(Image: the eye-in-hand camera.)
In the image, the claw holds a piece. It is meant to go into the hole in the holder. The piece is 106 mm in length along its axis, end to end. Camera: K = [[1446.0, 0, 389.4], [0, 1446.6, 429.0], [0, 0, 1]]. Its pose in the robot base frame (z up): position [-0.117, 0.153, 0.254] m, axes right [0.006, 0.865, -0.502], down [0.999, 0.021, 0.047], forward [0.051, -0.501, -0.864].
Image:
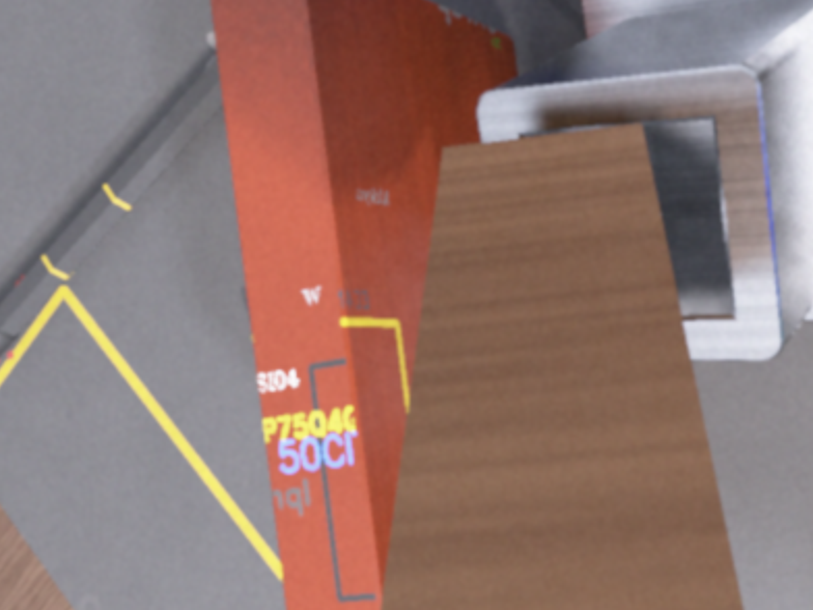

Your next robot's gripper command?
Tilt the piece's back end 23° left and 4° up in the image, pivoting on its tip. Turn it 4° counterclockwise, as seen from its back end. Shift the piece 7.9 mm right and 1.1 mm down in the image. Then guide it straight in.
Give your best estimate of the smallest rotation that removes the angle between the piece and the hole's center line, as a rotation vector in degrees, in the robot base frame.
[20, -9, -8]
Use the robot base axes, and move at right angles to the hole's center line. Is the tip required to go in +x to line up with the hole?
yes
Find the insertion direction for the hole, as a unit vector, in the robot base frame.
[-0.36, 0.00, -0.93]
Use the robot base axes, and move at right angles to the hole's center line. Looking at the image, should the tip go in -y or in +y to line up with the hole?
+y
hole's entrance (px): (626, 225)
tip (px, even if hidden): (551, 224)
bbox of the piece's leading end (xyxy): [449, 127, 648, 315]
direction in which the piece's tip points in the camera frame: [0.08, -0.51, 0.85]
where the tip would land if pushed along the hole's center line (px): (571, 209)
